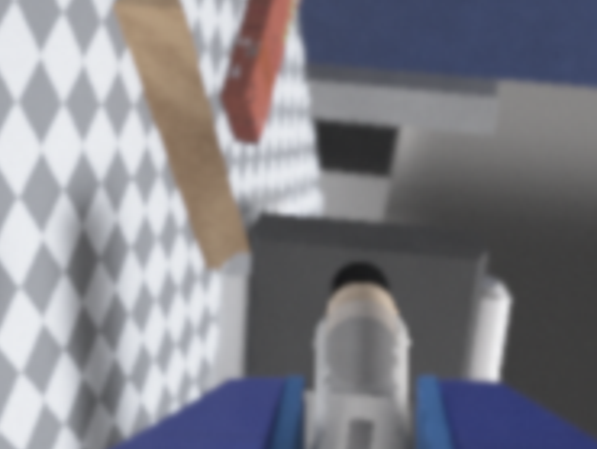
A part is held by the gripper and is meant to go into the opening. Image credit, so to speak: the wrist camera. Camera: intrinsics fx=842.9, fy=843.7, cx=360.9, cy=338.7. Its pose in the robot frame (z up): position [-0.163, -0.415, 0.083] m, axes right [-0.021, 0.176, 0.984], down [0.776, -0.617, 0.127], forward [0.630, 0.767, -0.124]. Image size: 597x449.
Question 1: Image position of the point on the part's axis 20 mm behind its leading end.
(361, 360)
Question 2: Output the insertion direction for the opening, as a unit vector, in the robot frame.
[0.31, 0.94, -0.16]
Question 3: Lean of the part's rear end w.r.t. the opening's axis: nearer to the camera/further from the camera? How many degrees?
0.0 degrees
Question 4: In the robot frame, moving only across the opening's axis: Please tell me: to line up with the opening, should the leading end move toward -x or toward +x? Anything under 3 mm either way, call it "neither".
+x
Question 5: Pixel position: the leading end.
(361, 314)
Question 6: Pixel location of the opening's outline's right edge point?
(389, 289)
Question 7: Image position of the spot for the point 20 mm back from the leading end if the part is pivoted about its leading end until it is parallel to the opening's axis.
(361, 360)
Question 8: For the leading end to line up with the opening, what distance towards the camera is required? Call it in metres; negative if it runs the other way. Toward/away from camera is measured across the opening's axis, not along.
-0.0044
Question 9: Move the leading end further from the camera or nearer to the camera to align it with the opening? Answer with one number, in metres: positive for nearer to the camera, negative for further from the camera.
-0.0044
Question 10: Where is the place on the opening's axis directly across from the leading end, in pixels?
(359, 339)
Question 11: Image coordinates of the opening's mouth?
(359, 289)
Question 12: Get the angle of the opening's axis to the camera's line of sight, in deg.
17.6 degrees
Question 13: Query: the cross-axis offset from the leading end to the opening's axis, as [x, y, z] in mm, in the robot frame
[4.1, -1.4, 0.0]
